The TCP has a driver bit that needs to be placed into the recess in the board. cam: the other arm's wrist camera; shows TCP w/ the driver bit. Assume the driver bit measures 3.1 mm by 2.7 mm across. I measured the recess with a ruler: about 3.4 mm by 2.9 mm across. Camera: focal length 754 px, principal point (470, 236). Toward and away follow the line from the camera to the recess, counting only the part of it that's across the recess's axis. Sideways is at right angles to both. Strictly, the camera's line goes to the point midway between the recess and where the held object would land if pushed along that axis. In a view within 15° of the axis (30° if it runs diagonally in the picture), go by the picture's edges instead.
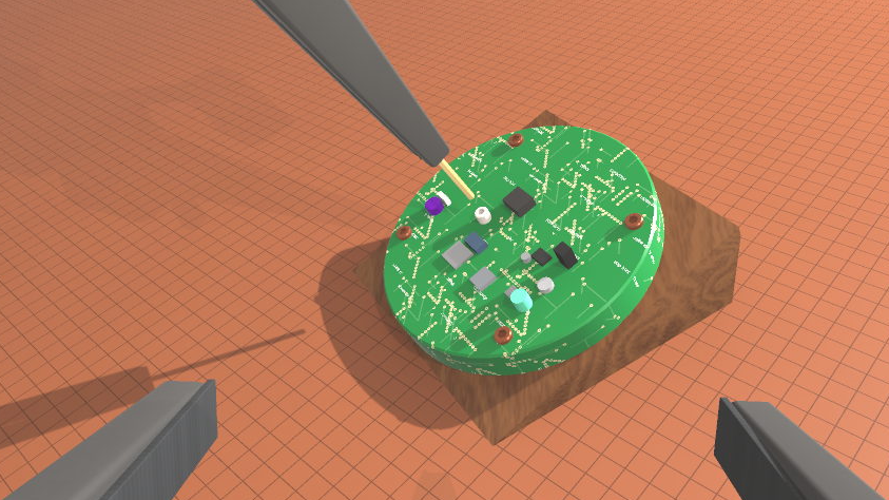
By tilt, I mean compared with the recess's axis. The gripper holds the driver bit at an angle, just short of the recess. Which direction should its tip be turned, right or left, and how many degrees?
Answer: Left, 7 degrees

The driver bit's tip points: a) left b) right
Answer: b

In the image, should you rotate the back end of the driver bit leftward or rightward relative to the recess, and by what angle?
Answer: Rightward, 7°
